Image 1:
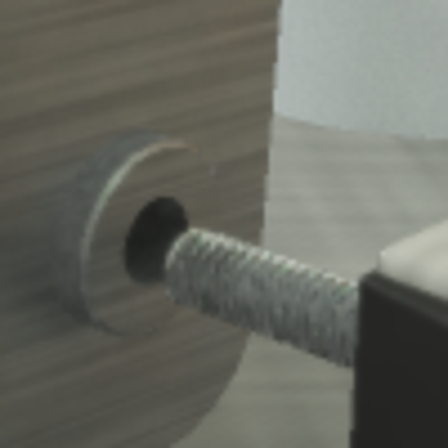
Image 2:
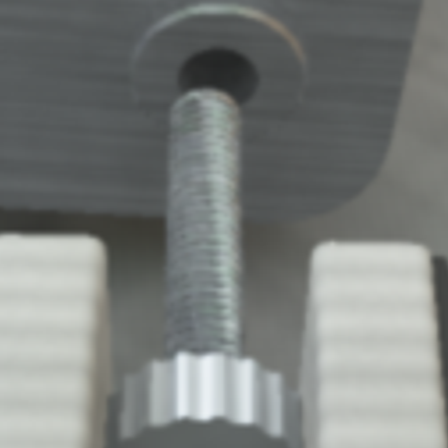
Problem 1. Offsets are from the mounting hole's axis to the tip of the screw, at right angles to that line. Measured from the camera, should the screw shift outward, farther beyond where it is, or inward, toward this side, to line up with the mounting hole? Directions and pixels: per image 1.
Outward

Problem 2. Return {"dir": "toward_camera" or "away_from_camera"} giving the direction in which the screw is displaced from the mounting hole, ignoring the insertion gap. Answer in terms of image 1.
{"dir": "toward_camera"}

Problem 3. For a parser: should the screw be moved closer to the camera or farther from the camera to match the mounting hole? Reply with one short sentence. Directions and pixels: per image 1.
It should be moved farther from the camera.

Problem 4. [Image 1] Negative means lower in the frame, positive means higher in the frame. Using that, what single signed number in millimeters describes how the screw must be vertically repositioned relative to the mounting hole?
+1 mm

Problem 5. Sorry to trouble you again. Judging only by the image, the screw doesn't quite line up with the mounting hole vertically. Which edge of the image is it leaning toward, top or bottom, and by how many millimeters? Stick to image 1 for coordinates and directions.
Bottom, 1 mm

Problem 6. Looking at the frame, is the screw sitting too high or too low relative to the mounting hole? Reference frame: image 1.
Too low
